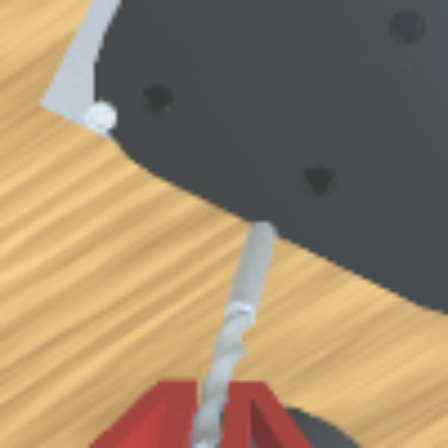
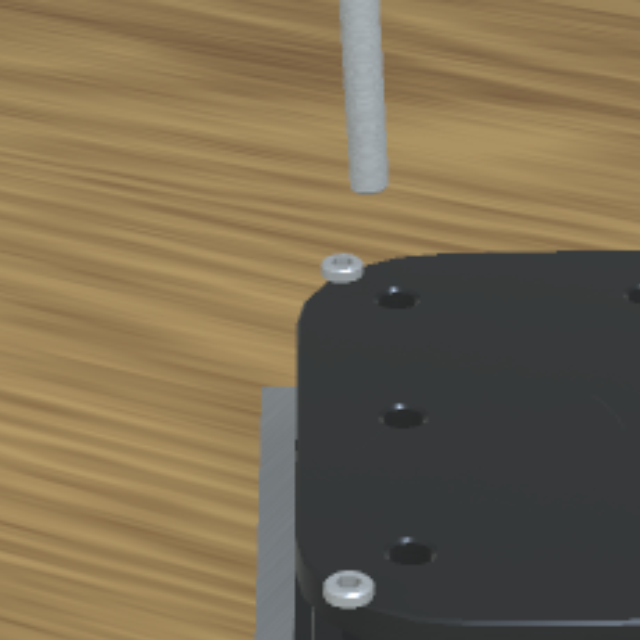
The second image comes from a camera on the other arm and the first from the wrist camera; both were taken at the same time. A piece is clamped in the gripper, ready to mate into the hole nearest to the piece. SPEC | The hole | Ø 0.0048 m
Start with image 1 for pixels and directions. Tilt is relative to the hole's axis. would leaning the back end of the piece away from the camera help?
no
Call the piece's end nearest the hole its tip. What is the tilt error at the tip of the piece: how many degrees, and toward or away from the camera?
3° toward the camera
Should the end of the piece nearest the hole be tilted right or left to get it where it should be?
left
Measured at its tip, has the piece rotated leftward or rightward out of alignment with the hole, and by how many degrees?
Rightward, 5°
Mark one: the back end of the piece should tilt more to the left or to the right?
right
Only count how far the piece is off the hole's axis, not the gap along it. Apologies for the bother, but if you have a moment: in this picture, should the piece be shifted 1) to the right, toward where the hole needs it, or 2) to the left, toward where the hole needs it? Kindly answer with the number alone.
1
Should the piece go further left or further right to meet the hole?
right
